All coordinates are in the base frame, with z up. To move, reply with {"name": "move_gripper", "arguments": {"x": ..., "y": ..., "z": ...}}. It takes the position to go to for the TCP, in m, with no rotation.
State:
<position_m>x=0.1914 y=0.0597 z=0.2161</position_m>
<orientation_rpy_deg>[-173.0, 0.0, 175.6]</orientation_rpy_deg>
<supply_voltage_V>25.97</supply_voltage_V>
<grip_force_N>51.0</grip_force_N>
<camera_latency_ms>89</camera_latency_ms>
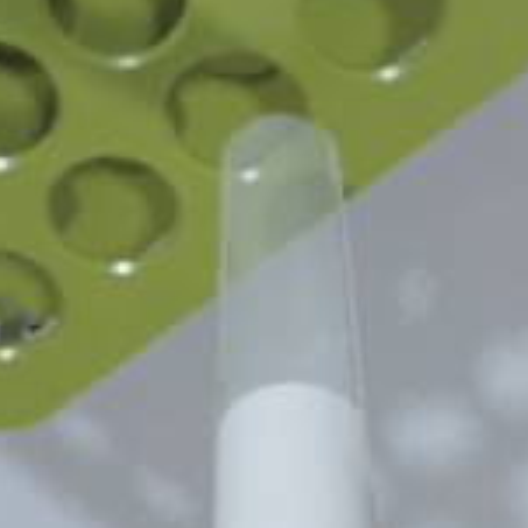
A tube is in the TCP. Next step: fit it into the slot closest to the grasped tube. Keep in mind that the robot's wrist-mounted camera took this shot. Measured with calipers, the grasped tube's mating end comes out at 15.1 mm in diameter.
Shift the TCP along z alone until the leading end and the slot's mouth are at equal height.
{"name": "move_gripper", "arguments": {"x": 0.1914, "y": 0.0597, "z": 0.2054}}
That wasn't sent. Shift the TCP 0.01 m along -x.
{"name": "move_gripper", "arguments": {"x": 0.1814, "y": 0.0597, "z": 0.2161}}
